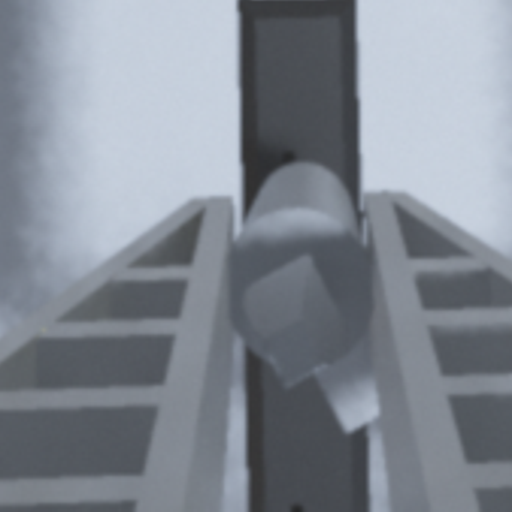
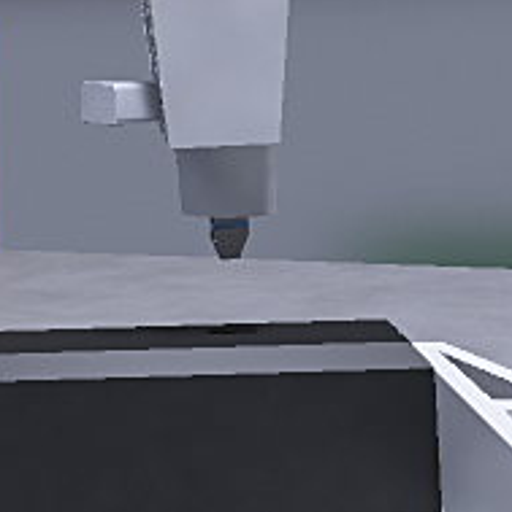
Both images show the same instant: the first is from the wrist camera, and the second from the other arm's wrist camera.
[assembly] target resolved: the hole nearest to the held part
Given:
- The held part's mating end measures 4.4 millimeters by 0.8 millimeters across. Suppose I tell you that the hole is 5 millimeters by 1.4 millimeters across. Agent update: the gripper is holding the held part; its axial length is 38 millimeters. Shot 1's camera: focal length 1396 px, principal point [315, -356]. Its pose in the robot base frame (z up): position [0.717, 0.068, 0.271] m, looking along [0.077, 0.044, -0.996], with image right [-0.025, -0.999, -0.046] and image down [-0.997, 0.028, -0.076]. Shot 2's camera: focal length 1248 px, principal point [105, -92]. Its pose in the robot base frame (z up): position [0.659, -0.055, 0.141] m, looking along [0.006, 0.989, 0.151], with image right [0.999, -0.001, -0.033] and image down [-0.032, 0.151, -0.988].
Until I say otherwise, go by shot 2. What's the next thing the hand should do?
Tilt the held part's rear end 2 deg to the near side, pivoting on its tip. Roll it 27 deg clockwise, as seen from its rear end. Shift the held part 1.7 mm to the far side. Then push it straight in.
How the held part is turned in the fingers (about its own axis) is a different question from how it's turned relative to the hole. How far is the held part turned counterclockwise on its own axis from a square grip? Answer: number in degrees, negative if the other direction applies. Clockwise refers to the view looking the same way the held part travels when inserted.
+27
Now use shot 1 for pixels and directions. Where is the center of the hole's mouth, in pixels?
[289, 174]
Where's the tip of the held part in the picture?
[305, 198]
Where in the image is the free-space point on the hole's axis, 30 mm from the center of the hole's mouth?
[289, 278]
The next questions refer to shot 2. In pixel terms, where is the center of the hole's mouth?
[232, 331]
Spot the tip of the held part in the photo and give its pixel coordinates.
[230, 259]
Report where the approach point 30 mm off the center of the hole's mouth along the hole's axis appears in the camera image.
[221, 41]
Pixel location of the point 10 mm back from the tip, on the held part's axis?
[227, 160]
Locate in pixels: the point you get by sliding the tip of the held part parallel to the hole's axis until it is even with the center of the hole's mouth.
[232, 335]
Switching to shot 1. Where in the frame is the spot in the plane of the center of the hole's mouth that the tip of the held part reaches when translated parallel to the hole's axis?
[304, 175]
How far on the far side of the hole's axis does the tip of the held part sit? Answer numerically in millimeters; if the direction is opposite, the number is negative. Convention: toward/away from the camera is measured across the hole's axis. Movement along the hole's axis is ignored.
+0.2
